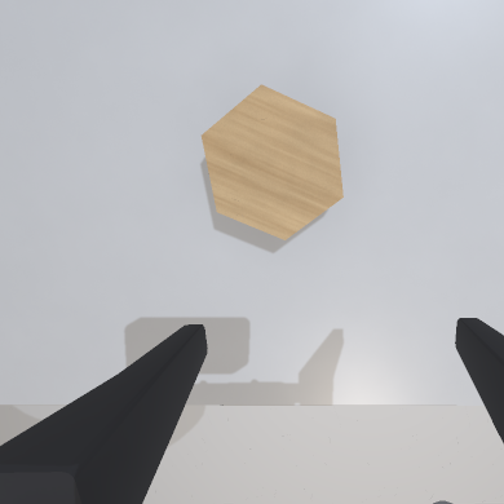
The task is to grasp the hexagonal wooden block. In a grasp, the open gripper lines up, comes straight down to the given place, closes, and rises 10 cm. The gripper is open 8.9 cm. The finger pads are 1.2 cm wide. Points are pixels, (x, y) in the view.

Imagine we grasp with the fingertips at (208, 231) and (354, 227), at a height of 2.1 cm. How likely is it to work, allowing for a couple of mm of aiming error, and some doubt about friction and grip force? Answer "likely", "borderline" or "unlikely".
unlikely
